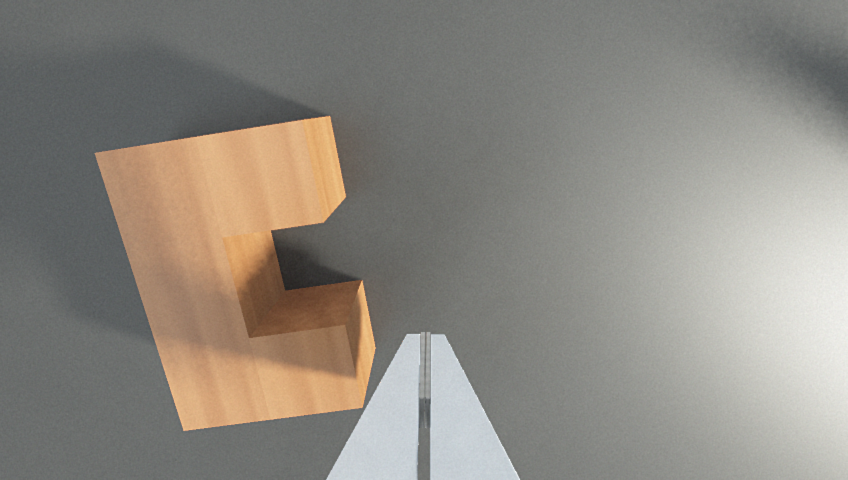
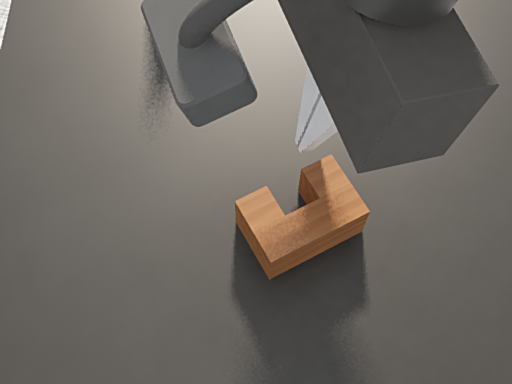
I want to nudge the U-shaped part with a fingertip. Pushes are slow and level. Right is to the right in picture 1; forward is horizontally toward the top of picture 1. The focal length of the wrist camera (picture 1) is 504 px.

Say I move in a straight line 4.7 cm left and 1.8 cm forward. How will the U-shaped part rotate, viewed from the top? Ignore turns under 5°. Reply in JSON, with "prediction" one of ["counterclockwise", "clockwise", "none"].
{"prediction": "clockwise"}

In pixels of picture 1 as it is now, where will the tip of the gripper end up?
(238, 279)

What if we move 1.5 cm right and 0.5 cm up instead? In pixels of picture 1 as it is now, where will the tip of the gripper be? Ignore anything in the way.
(485, 355)

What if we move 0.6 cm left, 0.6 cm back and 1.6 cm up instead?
(397, 400)
